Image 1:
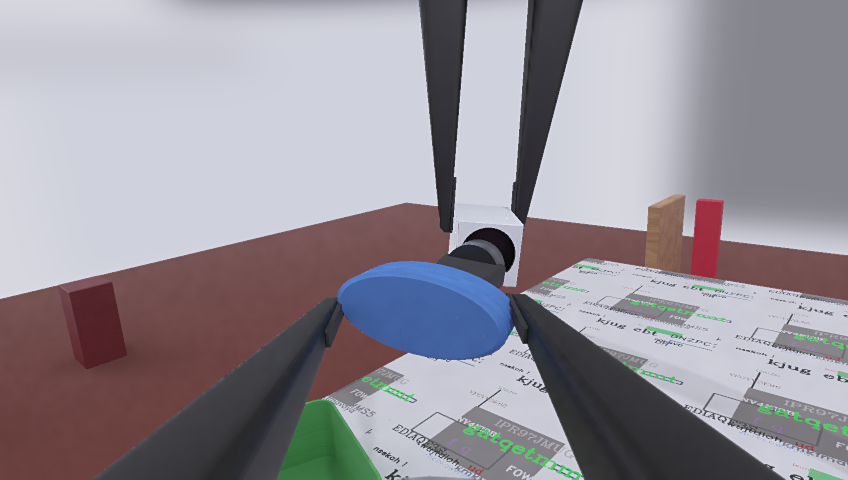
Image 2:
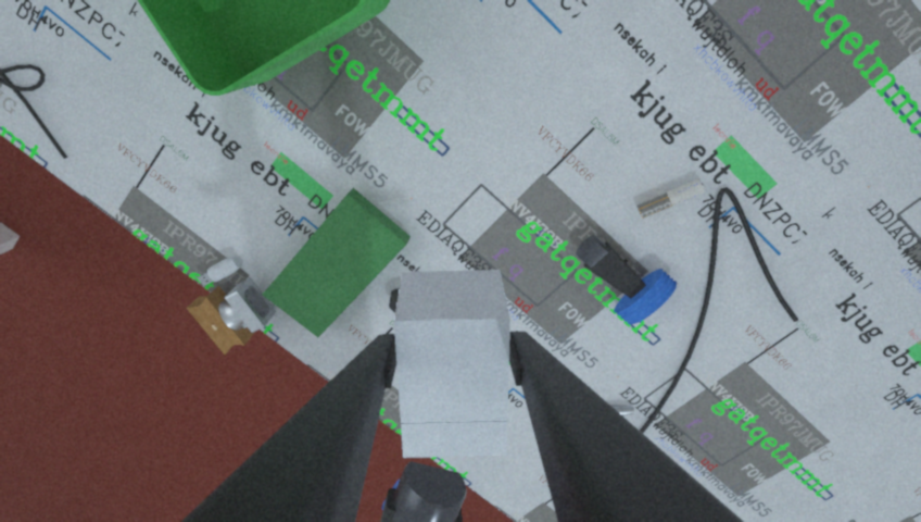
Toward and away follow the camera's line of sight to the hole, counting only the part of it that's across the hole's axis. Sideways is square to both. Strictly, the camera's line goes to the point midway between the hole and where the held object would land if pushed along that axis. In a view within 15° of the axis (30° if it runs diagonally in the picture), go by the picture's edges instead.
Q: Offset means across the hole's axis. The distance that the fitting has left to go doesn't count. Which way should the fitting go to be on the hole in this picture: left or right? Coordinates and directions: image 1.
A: right

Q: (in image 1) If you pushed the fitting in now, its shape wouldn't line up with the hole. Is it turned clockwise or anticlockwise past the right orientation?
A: It's turned clockwise past it.

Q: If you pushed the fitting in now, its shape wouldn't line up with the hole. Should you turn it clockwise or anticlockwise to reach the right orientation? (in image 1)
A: Turn it anticlockwise.

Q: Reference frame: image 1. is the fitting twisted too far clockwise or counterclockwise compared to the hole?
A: clockwise

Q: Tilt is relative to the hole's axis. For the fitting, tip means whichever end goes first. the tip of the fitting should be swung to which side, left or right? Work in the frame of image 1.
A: left

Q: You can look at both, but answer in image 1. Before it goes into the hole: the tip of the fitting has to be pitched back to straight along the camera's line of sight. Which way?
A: Toward the lens

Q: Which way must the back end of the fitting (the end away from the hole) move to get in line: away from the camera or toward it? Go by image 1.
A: Away from the camera

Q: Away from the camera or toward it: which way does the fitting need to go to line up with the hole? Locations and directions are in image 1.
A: away

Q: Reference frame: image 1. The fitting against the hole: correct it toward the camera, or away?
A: away
